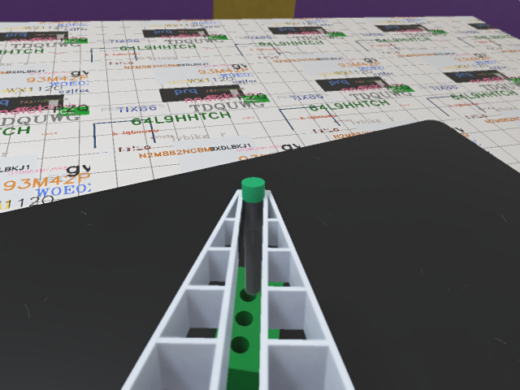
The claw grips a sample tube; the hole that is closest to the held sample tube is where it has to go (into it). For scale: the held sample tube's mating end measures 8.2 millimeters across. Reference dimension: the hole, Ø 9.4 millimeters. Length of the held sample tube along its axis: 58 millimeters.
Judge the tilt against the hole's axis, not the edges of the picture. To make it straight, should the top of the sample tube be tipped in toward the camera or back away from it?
It should be tipped 12 degrees in toward the camera.

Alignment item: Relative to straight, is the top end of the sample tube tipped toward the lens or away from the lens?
The top end is tipped 12° away from the lens.

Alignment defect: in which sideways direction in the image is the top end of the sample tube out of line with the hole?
Left

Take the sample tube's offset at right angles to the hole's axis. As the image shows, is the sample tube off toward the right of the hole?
Yes

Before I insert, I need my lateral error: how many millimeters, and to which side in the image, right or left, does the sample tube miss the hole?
3.1 mm, right
